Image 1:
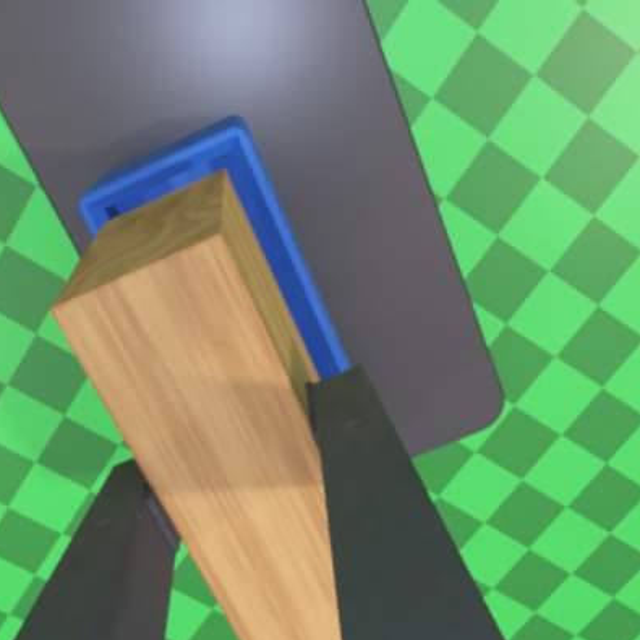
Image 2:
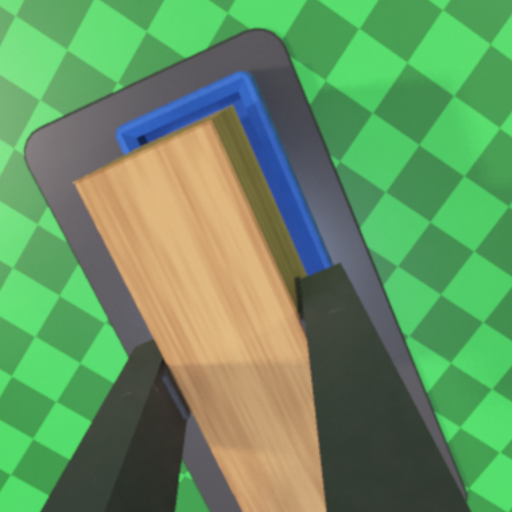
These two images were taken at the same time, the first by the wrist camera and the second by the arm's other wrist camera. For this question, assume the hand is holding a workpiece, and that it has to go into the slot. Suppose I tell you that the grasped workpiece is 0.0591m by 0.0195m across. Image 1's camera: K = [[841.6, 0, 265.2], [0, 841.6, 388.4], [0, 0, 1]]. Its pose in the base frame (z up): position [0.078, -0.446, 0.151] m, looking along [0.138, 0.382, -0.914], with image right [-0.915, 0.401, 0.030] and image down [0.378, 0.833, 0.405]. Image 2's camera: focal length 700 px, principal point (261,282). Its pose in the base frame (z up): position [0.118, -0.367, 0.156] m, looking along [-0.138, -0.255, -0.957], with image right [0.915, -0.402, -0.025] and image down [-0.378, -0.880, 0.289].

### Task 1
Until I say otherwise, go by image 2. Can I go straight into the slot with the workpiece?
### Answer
Yes. It's lined up and straight, so guide it straight in.
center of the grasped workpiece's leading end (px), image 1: (247,365)
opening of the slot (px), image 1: (247,352)
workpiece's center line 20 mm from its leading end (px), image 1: (248,420)
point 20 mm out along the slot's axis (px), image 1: (249,402)
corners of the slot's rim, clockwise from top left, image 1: (102,211), (230,152), (373,474), (262,518)
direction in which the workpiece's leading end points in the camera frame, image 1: [-0.03, -0.40, 0.91]
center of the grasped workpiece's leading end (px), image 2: (250,270)
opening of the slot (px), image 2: (250,258)
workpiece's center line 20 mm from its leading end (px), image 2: (245,303)
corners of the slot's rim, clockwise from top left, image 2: (134,138), (237,91), (357,368), (262,405)
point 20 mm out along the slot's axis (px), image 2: (246,288)
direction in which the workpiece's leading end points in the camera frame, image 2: [0.03, -0.29, 0.96]
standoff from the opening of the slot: 6.9 mm
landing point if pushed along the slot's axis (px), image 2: (251,261)
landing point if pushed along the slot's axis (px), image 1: (246,349)
